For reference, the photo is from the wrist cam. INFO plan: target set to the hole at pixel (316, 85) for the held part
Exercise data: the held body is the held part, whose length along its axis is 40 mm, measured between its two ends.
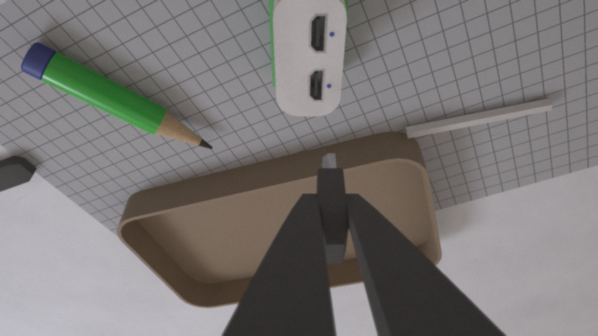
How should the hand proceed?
Move the held part 2.9 mm left and 12.6 mm toward the camera. Then slide it straight in.
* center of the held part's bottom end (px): (328, 166)
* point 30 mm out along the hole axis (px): (318, 131)
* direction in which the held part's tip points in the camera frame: [0.00, -0.70, 0.71]
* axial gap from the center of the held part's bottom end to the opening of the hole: 36.2 mm
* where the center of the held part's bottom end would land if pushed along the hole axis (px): (324, 109)
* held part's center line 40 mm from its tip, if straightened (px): (334, 253)
